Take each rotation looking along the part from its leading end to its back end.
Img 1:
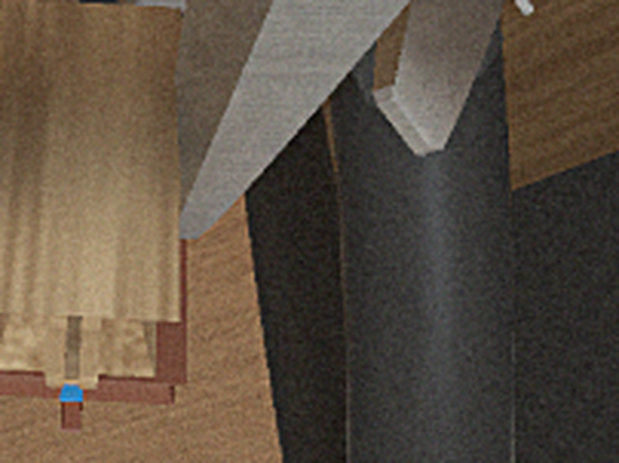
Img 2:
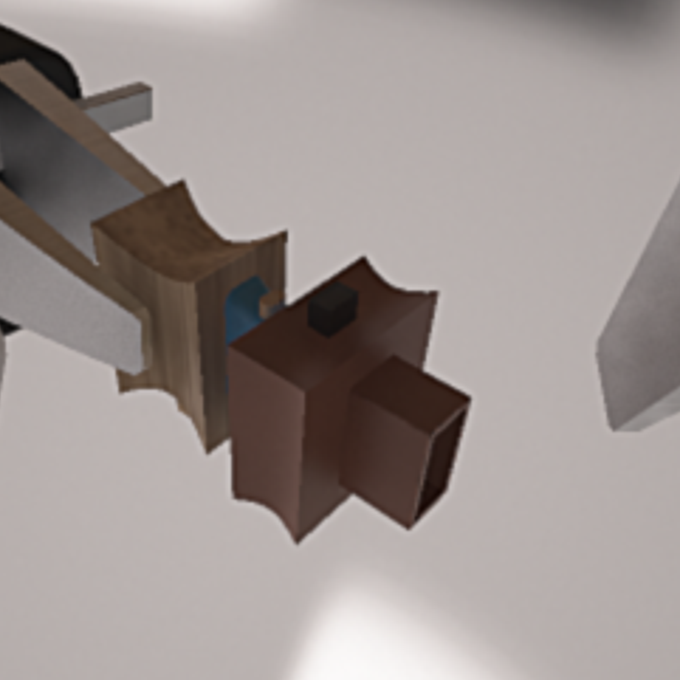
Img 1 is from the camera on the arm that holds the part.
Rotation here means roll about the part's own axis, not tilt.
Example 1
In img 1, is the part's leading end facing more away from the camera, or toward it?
Away

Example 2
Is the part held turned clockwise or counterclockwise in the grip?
Counterclockwise

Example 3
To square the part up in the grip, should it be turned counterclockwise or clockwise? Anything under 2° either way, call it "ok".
Clockwise
